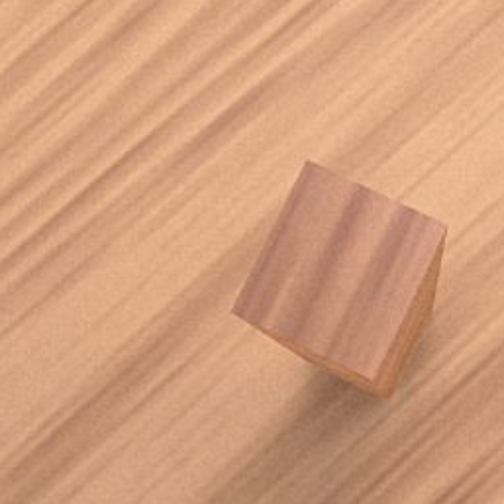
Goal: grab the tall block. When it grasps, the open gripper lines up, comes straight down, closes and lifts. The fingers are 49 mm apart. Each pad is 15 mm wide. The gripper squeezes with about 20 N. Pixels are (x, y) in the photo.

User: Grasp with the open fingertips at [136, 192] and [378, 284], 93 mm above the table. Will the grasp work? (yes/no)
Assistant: no
